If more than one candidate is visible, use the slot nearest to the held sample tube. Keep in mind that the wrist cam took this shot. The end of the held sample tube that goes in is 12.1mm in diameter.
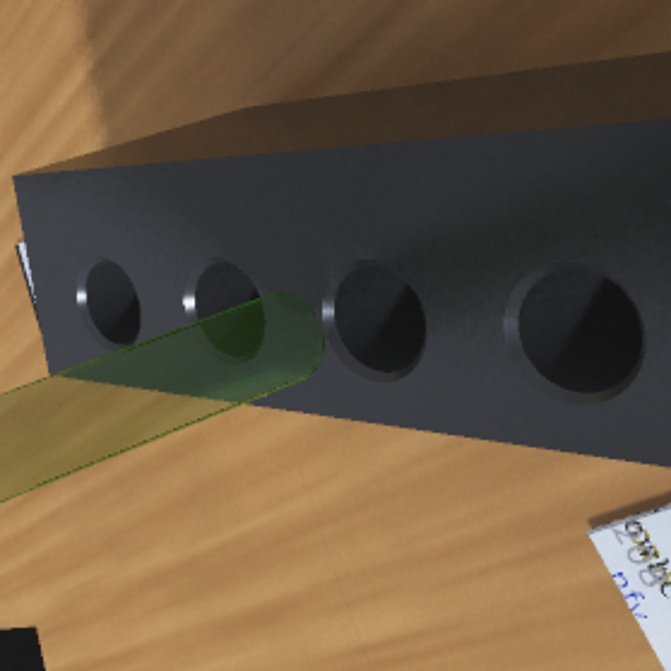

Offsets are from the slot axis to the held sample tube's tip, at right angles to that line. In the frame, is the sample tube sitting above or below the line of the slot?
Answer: Above
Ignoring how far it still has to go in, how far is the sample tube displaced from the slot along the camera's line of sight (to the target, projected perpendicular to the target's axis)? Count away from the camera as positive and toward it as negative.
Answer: +3.6 mm
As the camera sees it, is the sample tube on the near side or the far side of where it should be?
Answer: the far side
